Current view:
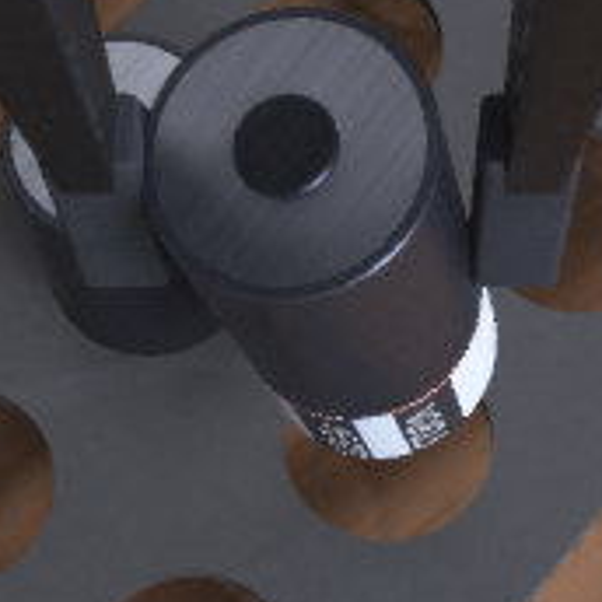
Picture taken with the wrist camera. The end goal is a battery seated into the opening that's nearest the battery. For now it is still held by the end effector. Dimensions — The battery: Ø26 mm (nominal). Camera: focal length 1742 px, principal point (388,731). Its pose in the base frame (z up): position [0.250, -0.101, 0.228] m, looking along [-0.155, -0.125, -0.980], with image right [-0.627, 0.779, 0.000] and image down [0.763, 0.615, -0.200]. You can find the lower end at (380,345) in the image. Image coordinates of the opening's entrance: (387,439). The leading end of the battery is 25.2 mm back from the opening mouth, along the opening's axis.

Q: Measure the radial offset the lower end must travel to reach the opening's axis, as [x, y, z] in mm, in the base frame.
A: [0.6, 1.5, 0.0]
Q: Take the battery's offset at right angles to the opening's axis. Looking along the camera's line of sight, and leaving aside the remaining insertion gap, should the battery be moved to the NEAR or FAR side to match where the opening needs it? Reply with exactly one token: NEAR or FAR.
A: NEAR
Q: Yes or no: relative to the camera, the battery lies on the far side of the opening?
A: Yes
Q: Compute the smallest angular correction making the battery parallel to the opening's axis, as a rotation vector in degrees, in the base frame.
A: [-4, -9, 0]
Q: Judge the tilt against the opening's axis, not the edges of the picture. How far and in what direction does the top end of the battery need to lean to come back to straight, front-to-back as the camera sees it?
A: 5° away from the camera
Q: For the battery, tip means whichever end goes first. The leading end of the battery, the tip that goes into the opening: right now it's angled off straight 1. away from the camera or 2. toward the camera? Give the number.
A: 1
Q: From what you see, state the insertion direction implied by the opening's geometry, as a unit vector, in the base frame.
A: [0.00, 0.00, -1.00]
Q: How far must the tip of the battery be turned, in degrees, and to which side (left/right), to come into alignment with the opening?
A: 9 degrees, left
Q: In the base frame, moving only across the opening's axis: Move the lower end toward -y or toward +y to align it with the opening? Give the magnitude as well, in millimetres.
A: +y, 1.5 mm
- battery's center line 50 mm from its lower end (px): (287,150)
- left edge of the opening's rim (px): (282,440)
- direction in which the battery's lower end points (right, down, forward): [0.15, 0.11, 0.98]
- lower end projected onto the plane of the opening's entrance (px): (381,429)
